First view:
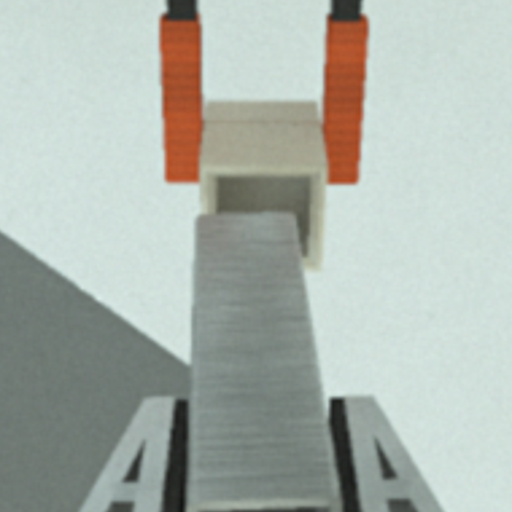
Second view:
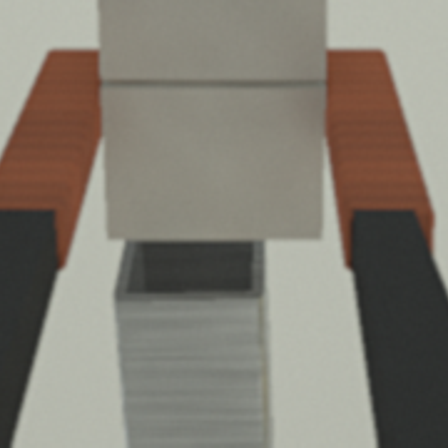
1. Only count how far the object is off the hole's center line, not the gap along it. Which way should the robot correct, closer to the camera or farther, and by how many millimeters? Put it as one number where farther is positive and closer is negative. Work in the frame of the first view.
-1 mm
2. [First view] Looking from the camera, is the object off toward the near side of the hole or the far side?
Far side
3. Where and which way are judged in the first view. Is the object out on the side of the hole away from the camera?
Yes
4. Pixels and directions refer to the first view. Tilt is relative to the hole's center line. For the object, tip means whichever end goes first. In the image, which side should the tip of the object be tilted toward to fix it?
Right
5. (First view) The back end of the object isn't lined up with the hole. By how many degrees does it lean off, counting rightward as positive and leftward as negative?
+2°
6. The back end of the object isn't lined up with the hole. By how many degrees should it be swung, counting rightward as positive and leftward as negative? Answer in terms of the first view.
-2°
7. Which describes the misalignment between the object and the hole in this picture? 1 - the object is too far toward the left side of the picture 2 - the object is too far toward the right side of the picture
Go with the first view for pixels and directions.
1
